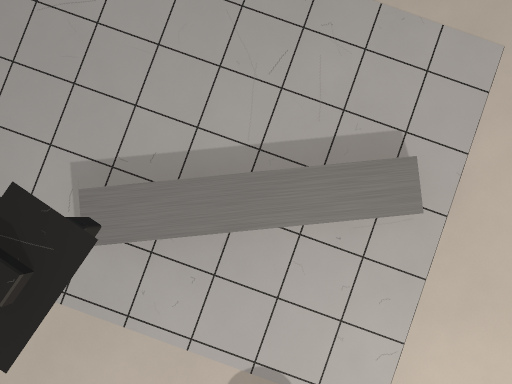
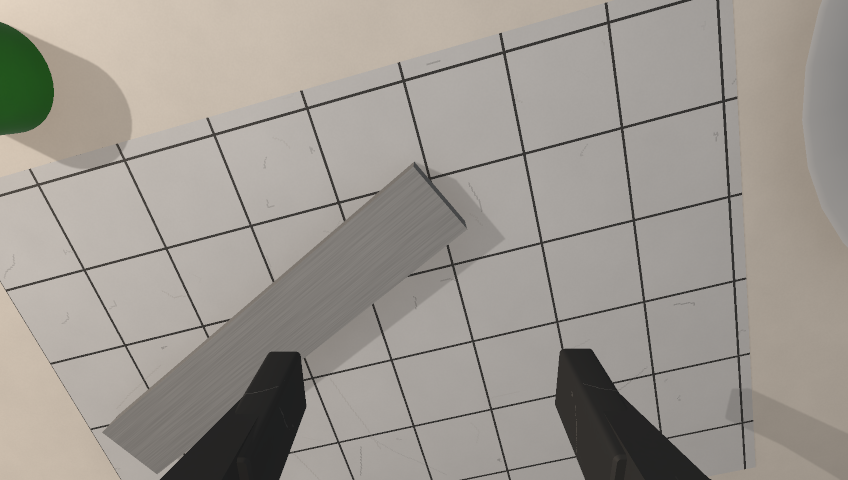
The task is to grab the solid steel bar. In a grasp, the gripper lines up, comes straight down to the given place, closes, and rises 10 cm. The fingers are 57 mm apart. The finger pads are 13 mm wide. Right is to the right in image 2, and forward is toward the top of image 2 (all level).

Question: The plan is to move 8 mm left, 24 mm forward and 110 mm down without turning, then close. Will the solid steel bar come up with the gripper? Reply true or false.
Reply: false

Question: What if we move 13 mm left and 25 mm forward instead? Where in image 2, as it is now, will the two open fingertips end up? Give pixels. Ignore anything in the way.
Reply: (232, 279) and (505, 276)

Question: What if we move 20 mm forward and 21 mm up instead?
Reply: (262, 353) and (601, 349)
